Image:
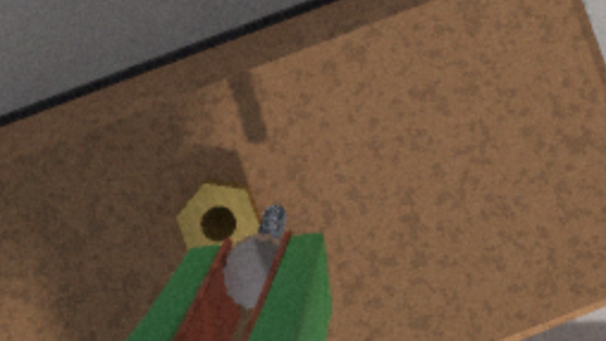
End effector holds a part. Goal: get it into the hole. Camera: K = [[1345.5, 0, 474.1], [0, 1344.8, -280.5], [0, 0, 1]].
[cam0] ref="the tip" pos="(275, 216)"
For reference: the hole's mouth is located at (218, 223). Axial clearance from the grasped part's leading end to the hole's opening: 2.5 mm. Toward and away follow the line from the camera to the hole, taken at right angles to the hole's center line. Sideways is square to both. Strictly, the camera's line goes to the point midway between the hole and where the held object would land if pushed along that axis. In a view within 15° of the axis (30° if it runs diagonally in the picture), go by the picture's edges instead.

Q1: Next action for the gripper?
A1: Tilt the part's rear end 3.4° to the far side, pivoting on its tip. Shift the part 6.0 mm left and 4.4 mm to the far side. Then slide it straight in.

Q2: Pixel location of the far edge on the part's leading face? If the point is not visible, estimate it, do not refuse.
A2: (270, 227)

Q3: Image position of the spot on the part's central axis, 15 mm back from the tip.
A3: (265, 249)

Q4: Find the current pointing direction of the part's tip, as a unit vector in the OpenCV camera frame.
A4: [-0.07, 0.12, 0.99]

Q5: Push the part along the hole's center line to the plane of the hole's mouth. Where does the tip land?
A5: (277, 210)

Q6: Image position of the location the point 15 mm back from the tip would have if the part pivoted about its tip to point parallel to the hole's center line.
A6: (260, 255)
